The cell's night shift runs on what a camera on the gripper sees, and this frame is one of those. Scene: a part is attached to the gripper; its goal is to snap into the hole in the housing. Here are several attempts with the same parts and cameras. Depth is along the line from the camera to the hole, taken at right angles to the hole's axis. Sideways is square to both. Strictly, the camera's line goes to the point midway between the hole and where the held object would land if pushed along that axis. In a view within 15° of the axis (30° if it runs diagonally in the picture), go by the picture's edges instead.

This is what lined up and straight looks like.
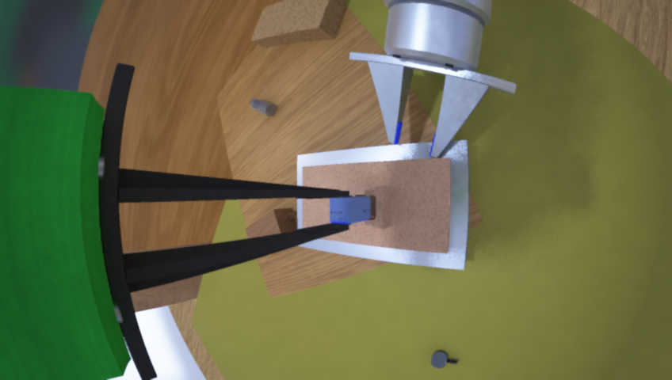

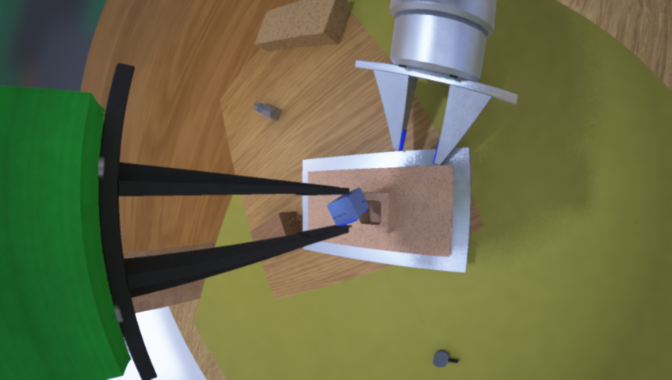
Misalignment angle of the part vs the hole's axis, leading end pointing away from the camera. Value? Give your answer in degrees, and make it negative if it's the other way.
9.7
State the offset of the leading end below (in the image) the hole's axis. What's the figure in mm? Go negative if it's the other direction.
-9
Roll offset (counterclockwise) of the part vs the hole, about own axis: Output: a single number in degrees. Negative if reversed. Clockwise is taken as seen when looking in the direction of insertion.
20.9
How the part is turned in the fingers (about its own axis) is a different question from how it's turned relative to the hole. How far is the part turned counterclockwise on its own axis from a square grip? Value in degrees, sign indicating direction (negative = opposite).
22.2
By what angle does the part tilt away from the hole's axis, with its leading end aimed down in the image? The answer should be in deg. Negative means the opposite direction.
-14.3
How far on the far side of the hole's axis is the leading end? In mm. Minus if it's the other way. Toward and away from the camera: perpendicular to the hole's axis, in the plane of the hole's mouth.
3
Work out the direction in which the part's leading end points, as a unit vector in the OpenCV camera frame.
[0.38, -0.22, 0.90]

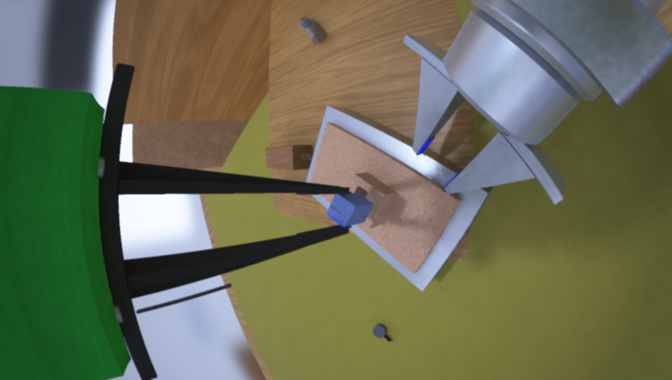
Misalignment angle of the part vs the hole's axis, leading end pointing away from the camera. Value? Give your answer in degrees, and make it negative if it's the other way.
12.7
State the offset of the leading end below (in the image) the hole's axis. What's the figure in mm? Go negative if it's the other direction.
4
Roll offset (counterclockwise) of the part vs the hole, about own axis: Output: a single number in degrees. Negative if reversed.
0.7
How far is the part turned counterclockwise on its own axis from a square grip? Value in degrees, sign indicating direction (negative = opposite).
-29.9
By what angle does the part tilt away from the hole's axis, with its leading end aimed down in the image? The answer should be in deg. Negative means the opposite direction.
4.5
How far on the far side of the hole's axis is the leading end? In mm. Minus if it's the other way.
-4
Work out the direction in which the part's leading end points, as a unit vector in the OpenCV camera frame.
[0.57, 0.00, 0.82]

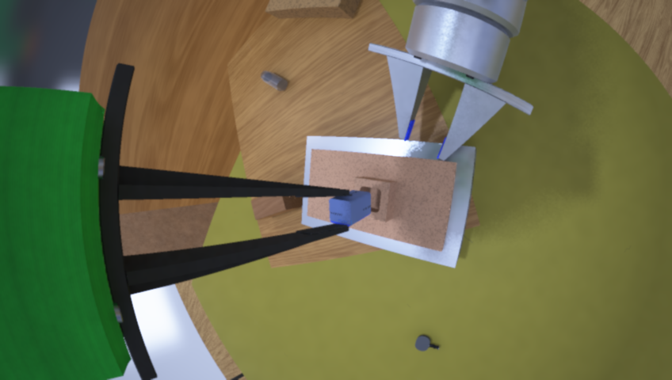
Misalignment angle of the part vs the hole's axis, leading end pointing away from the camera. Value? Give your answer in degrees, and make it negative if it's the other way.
-3.2
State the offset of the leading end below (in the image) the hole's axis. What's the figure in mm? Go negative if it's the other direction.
1
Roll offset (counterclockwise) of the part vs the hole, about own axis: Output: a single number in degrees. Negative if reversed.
2.9
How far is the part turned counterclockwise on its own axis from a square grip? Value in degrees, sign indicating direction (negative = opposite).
-6.1
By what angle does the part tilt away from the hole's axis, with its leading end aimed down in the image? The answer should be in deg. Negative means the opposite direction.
-7.0
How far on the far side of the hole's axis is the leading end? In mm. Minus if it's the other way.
-2
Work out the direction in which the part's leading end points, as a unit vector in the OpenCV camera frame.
[0.59, -0.21, 0.78]

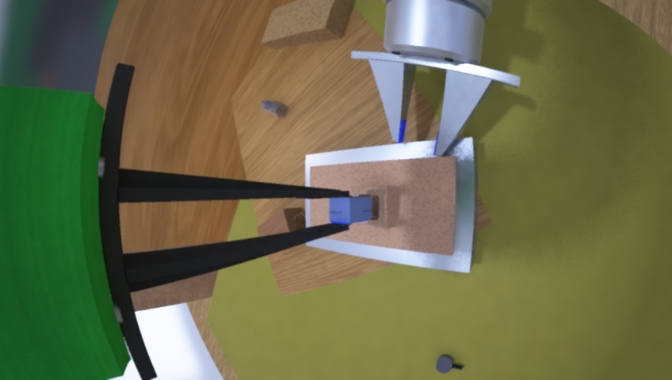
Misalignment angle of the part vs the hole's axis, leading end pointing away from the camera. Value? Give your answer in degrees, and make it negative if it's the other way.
-0.2
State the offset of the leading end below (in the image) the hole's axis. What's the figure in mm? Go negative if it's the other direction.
0
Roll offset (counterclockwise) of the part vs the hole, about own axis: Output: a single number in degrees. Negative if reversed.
0.0
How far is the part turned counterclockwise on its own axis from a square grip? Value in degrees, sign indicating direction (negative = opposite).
0.0
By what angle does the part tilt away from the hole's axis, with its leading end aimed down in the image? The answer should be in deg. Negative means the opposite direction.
0.0
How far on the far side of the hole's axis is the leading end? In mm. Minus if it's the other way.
1
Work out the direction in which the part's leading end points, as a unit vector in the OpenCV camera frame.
[0.64, 0.00, 0.77]

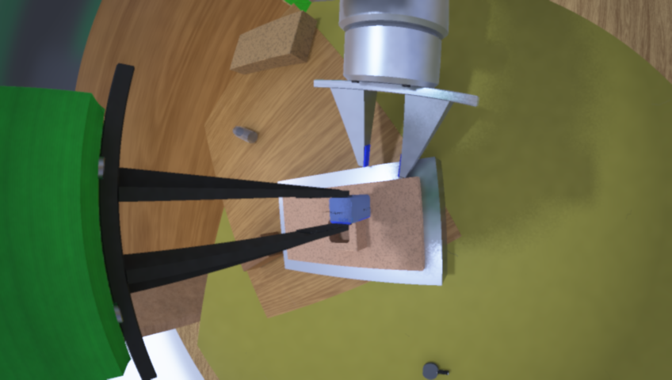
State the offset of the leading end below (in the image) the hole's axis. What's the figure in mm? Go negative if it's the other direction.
-14
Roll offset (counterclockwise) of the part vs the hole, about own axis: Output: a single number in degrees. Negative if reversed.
-4.3
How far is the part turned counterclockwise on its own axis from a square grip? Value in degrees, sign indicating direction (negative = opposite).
1.0
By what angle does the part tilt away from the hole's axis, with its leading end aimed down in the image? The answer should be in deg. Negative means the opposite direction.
-3.5
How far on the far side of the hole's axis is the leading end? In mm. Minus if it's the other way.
-22
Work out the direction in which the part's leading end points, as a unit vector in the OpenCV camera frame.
[0.56, -0.06, 0.83]

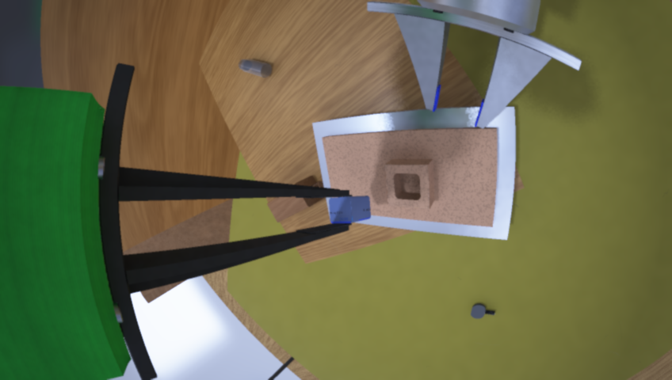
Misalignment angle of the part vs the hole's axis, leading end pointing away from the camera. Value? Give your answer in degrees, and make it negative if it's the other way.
14.3
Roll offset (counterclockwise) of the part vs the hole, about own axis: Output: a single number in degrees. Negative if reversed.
7.7
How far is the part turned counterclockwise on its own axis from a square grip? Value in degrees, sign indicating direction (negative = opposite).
5.0
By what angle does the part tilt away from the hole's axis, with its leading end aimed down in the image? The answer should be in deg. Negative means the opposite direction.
14.4
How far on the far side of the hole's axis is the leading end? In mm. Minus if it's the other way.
32
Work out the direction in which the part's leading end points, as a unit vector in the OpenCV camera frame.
[0.57, 0.00, 0.82]

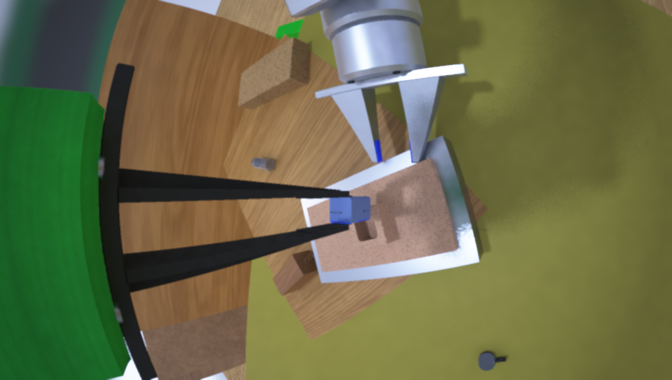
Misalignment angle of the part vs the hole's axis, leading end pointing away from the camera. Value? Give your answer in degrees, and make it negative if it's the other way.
6.5
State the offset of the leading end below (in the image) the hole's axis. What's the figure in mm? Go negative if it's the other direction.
-15
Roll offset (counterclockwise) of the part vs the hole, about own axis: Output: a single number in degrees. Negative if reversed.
-17.9
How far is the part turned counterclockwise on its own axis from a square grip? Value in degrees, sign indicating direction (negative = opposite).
0.0
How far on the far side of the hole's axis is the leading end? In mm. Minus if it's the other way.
-6
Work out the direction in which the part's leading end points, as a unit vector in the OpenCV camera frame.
[0.57, 0.00, 0.82]
